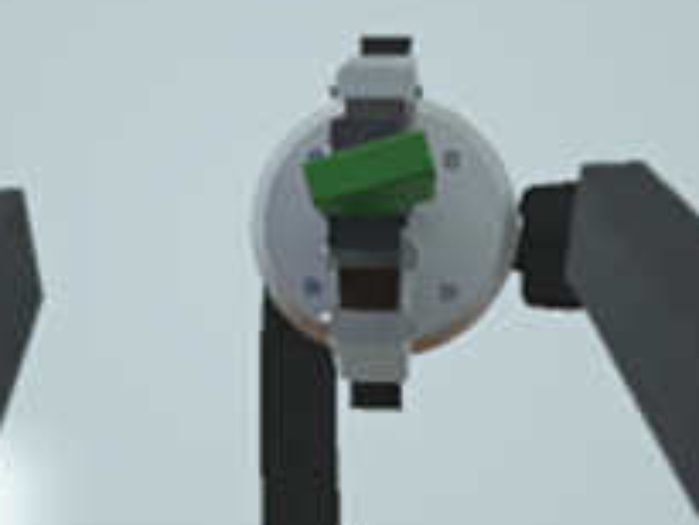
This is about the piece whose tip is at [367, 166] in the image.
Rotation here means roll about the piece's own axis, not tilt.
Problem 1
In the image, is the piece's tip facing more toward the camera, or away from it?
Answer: Toward
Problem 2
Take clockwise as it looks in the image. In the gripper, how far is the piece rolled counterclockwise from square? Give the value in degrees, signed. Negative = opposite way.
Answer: 17
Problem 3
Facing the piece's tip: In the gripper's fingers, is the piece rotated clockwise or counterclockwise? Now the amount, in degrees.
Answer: Counterclockwise, 17°
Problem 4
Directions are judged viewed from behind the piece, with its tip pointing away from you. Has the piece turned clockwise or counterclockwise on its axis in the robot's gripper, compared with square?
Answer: Clockwise
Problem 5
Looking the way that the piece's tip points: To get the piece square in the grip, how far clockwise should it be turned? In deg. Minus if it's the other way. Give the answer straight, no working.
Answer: -17
